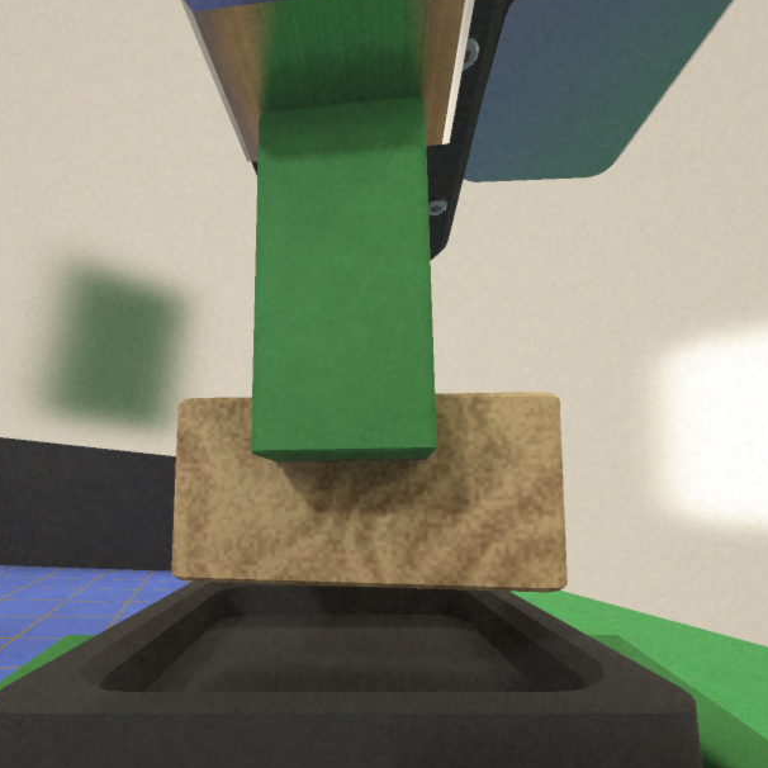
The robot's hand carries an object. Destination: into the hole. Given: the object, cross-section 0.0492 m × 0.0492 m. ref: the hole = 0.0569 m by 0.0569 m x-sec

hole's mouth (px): [342, 609]
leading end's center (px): [367, 551]
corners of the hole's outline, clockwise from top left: [69, 682], [224, 577], [459, 577], [614, 682]
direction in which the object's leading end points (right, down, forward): [0.00, 1.00, -0.09]
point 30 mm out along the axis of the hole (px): [342, 437]
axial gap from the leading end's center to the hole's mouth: 10 mm
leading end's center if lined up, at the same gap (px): [342, 551]
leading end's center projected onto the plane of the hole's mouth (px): [368, 609]

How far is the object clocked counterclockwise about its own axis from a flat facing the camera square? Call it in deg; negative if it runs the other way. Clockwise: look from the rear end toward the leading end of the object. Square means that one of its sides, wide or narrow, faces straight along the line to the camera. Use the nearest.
-3

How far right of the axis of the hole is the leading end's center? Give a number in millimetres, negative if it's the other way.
4

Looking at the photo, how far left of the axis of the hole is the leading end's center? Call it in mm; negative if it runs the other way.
-4

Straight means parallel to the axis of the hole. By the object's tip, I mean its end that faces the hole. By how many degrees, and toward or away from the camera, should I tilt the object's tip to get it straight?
3 degrees, toward the camera.

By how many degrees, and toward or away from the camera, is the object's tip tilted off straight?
3 degrees, away from the camera.

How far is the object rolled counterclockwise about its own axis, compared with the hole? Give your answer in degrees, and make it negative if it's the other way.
-6
